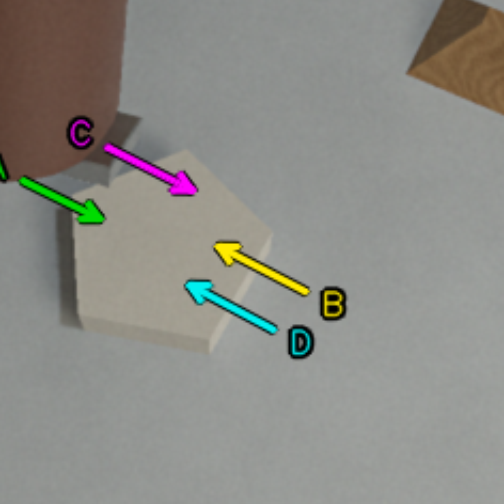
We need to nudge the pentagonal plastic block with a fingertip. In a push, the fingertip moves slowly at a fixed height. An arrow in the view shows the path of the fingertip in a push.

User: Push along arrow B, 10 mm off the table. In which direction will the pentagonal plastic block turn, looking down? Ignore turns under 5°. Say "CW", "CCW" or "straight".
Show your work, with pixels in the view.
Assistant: The push goes from [305, 291] to [218, 246].
In the view, it goes mostly left.
The center of mass is at [165, 252].
The push's line passes above the center of mass.
Pushing left, above the center of mass, turns it counterclockwise.
Answer: CCW
